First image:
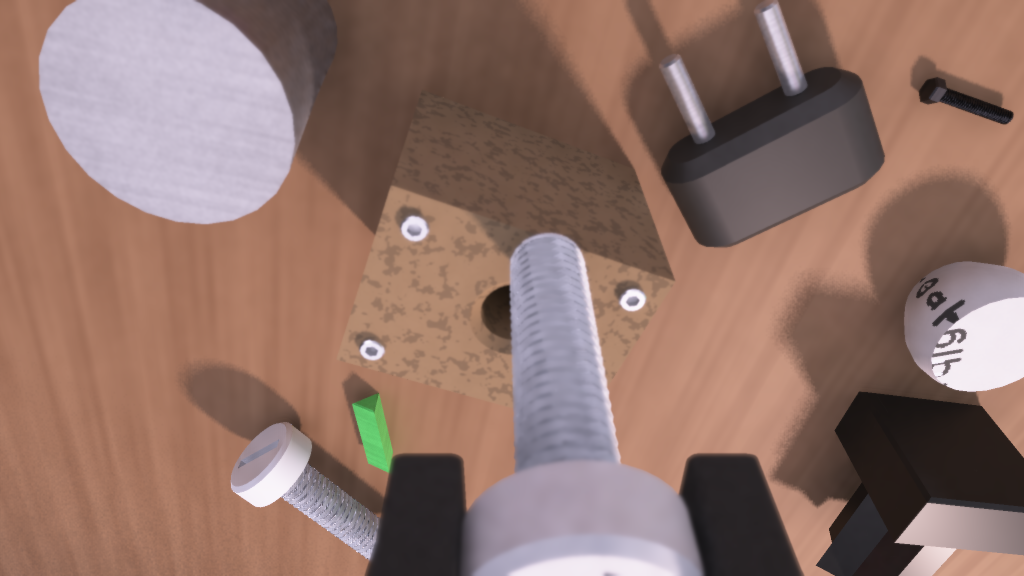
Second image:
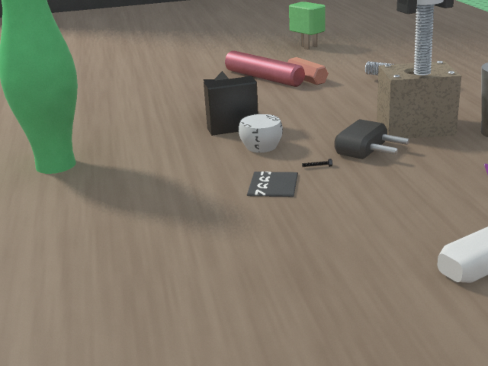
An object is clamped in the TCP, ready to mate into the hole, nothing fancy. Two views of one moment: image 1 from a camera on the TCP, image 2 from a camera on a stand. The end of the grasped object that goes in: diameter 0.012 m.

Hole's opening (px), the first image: [515, 319]
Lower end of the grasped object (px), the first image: [546, 262]
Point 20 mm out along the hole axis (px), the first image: [517, 400]
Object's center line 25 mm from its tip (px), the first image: [557, 369]
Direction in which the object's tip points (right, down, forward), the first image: [-0.01, -0.59, 0.81]
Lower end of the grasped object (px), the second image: [422, 73]
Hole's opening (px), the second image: [415, 71]
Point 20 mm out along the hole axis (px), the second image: [417, 43]
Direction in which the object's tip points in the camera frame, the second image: [0.07, 0.90, 0.43]
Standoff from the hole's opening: 2.8 mm
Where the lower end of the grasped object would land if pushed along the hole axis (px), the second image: [422, 77]
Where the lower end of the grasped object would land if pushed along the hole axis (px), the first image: [546, 253]
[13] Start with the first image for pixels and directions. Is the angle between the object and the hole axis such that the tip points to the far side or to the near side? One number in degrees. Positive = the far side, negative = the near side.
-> -1
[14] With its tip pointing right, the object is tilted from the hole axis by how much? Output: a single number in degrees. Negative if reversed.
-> -1
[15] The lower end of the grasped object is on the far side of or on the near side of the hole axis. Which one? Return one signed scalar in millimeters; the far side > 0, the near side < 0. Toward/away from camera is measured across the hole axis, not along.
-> -13.5
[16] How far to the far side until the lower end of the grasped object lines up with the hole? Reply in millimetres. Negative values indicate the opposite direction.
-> 13.5
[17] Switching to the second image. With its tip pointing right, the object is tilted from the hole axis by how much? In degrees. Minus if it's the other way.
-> 1
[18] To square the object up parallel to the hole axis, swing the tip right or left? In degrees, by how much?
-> 1° left
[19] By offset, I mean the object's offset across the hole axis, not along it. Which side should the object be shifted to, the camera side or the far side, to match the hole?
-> The far side, 13.9 mm.
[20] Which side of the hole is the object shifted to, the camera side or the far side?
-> The camera side, 13.9 mm.
